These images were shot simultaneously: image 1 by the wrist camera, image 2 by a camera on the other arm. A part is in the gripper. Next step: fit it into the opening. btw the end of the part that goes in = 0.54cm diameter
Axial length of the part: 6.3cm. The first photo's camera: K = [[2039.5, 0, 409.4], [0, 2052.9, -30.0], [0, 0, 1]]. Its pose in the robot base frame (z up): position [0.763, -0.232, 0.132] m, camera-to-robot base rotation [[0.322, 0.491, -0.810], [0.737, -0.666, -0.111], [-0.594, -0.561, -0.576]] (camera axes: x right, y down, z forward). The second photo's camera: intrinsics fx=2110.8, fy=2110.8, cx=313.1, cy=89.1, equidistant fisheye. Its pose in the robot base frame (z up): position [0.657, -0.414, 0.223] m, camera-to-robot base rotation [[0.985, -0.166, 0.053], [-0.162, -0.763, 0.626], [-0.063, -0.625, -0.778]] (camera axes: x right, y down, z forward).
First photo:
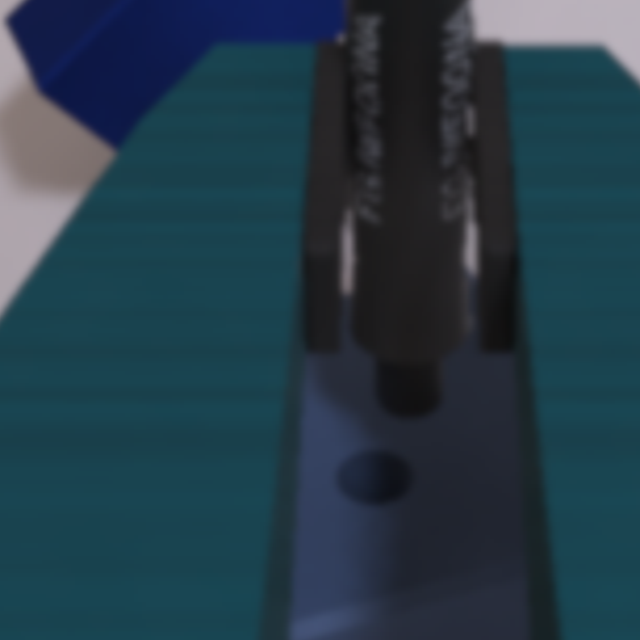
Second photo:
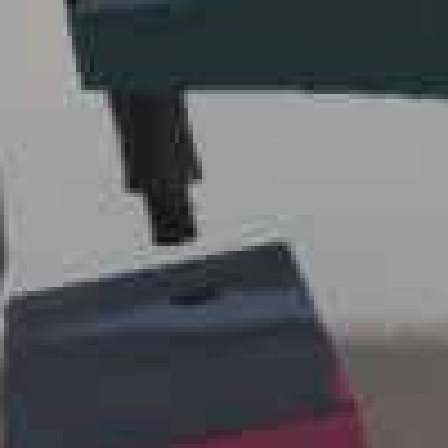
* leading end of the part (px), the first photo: (409, 396)
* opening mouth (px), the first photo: (374, 477)
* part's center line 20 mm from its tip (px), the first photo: (409, 185)
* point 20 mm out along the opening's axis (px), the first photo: (372, 272)
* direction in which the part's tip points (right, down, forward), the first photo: [0.00, 0.87, 0.49]
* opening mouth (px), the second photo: (196, 297)
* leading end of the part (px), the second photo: (176, 240)
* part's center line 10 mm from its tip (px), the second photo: (159, 158)
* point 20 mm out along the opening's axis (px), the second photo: (163, 132)
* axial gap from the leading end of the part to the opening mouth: 6 mm
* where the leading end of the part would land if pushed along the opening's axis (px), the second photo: (186, 291)
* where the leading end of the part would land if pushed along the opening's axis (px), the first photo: (409, 458)

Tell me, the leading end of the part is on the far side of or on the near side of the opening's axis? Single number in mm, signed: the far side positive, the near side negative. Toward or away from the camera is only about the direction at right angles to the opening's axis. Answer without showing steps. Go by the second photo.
3

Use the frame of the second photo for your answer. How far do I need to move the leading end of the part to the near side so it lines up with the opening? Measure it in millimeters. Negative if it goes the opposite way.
3

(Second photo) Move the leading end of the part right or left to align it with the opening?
right

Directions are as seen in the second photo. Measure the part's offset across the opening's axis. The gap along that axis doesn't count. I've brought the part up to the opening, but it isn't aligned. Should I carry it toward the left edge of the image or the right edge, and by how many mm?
The right edge, 1 mm
